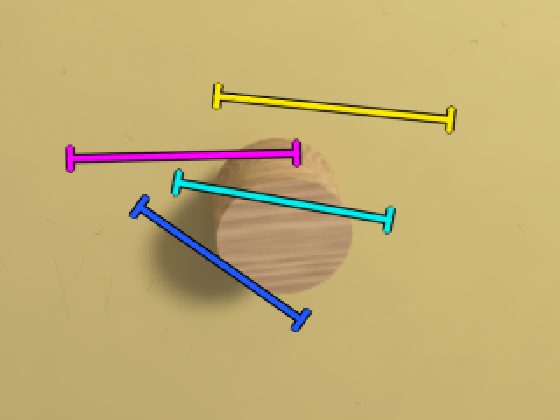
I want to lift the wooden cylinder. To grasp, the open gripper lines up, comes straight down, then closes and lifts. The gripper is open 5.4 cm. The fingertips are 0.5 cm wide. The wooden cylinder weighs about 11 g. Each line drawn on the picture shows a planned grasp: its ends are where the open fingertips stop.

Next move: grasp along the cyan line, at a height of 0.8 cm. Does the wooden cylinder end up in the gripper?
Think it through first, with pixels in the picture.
Open fingertips: (177, 182) and (388, 219)
Way in: clear.
The fingers overlap it by 1.4 cm from their tips.
Width at the pads: 3.1 cm
Once gripped, the pads press on it head-on.
Weight: about 11 g
Center of mass: (278, 215), 0.3 cm horizontally from the middle of where it's gripped
The pads can hold that.
Answer: Yes
